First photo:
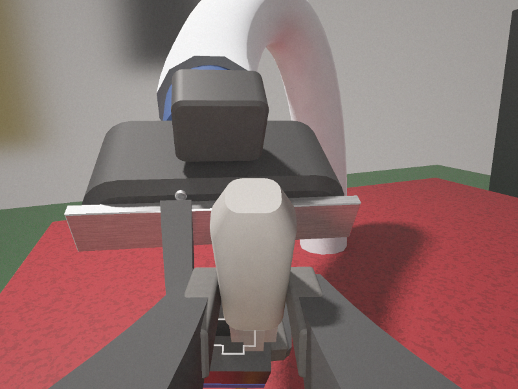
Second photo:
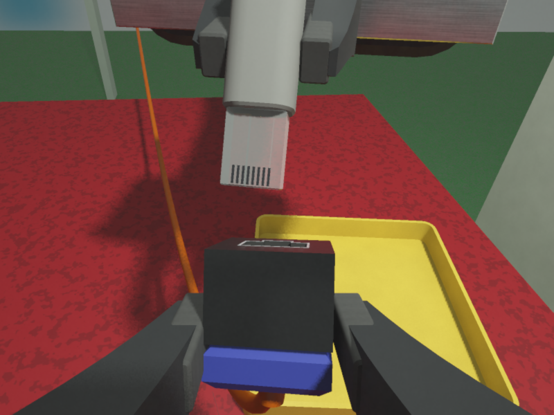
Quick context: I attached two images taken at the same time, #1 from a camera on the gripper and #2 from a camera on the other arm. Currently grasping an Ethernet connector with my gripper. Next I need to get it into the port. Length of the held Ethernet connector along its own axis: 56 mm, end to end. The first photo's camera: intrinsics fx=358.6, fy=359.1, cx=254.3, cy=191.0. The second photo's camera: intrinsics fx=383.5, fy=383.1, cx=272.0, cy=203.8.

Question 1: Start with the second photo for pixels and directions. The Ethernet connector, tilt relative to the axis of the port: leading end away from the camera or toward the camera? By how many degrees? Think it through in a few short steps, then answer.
If it were straight, the Ethernet connector would be seen about 92° from end-on
It's seen about 89° from end-on
Its rear end leans 92 - 89 = 3° toward the camera, so its leading end points away from the camera
Answer: 3° away

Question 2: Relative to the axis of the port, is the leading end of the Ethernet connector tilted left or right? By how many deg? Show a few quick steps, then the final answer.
Leading end at (252, 187)
30 mm back along its center line: (266, 34)
If it were straight, that would be at (255, 36)
The difference has a component of 10.6 px right
At about 5.07 px/mm, that's 10.6 / 5.07 = 2.1 mm
Its rear end leans asin(2.1 / 30) = 4° that way, so its leading end points left
Answer: 4° left

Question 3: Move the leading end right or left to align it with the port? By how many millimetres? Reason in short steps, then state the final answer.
Leading end at (252, 187), port at (275, 244)
Gap along the axis ≈ 10.9 mm
Pushed straight in, it lands at (251, 241)
Its miss has a component of 24.0 px left
Scale that way ≈ 5.11 px/mm
Offset = 24.0 / 5.11 = 4.7 mm
Answer: 4.7 mm right

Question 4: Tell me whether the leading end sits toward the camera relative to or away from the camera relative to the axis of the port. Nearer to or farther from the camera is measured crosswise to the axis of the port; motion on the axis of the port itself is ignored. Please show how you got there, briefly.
The second photo: leading end at (252, 187), port at (275, 244)
The first photo: leading end at (253, 329), port at (233, 332)
Let g be the gap along the axis, d the offset away from the second photo's camera, and s the offset to the right in the second photo
s ≈ -4.7 mm
In the second photo it looks 11.2 mm out along the axis: 0.99 g + 0.11 d = 11.2
In the first photo it looks 1.0 mm out along the axis: 0.31 g - 0.93 d - 0.19 s = 1.0
Solving: g = 10.9 mm, d = 3.5 mm
Answer: Away

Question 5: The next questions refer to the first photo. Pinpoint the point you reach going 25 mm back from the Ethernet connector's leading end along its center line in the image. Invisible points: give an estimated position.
(253, 287)

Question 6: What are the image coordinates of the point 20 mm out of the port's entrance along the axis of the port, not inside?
(236, 306)

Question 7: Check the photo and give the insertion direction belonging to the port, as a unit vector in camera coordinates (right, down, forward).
[-0.08, 0.63, 0.77]

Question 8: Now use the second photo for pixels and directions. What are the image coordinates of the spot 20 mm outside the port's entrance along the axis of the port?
(277, 139)

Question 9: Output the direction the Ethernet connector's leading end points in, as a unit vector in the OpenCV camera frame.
[-0.09, 0.99, 0.05]

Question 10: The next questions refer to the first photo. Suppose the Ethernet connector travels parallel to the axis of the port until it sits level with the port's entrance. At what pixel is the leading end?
(250, 342)

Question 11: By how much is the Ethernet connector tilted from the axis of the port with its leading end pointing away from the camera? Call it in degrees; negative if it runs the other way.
-1

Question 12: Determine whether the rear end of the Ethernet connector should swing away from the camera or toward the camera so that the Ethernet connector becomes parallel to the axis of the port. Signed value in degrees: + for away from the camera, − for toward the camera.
-1
